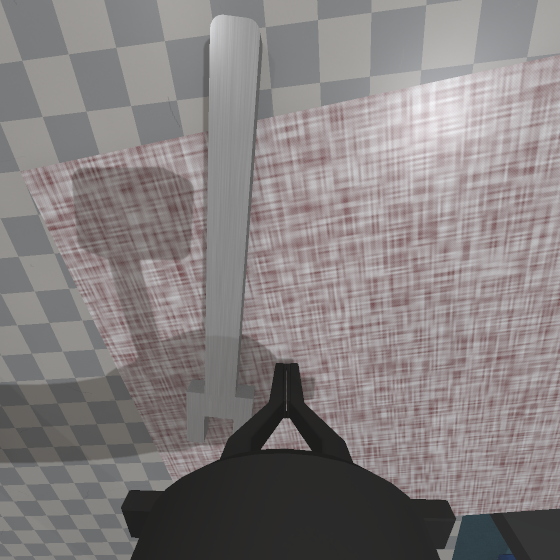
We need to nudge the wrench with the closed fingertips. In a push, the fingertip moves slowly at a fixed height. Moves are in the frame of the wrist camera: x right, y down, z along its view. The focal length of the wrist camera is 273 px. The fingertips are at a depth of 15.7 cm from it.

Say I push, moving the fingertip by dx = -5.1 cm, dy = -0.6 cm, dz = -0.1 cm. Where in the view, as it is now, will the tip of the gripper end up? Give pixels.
(198, 360)

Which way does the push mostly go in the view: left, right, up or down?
left

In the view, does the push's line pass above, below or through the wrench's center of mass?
Below it

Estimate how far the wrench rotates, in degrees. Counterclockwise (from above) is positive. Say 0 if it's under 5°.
-15
